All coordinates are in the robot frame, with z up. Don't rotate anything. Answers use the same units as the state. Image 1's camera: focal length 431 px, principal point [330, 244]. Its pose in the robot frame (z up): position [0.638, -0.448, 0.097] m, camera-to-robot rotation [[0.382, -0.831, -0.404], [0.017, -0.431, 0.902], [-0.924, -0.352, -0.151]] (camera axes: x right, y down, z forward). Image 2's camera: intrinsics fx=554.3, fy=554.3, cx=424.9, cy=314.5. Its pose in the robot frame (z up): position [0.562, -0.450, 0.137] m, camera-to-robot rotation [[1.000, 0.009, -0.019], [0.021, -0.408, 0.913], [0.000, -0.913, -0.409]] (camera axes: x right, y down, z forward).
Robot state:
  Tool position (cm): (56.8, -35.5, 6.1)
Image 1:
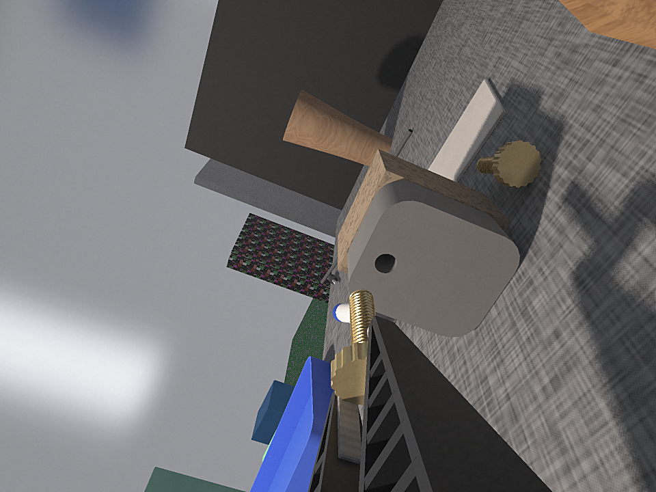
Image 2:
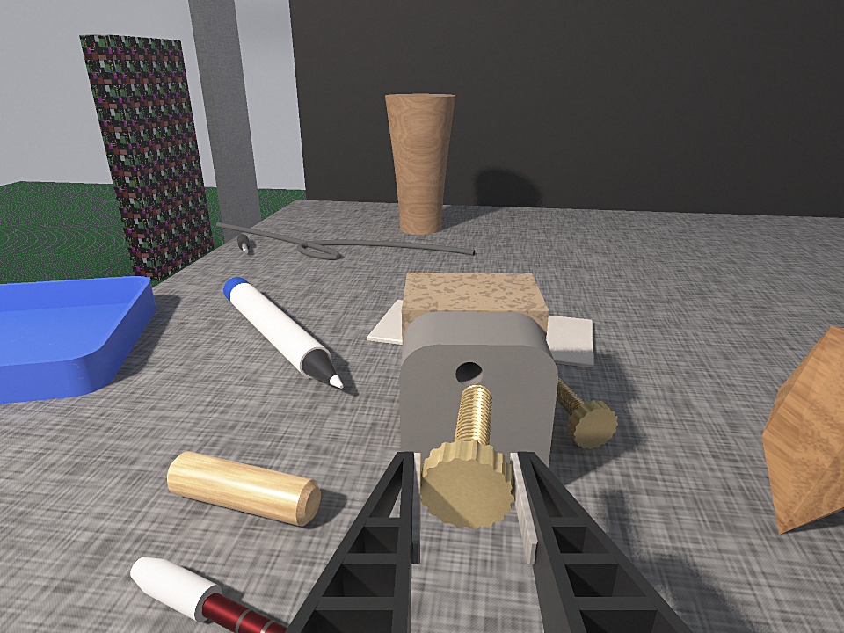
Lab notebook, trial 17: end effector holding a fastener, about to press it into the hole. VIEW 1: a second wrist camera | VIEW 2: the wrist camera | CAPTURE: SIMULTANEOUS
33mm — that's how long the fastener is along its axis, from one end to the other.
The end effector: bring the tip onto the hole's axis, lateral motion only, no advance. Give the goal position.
(56.8, -35.5, 4.9)
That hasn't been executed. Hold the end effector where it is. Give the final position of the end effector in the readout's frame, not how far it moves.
(56.8, -35.5, 6.1)
